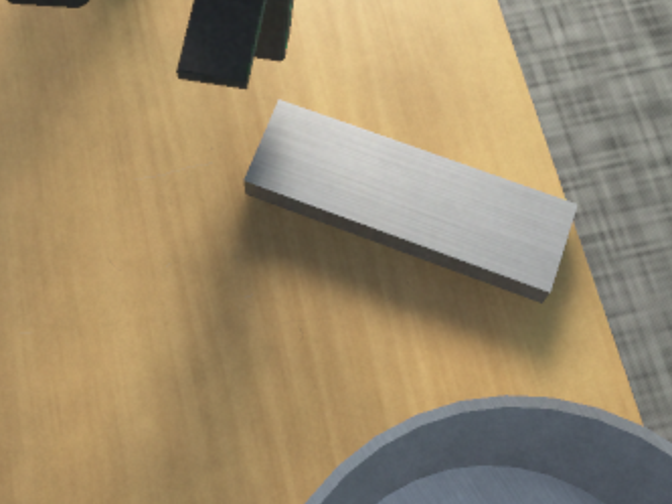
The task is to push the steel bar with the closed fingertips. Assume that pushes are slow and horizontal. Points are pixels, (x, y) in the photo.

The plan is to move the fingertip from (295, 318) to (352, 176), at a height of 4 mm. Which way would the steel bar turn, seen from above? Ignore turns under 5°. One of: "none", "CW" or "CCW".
CW
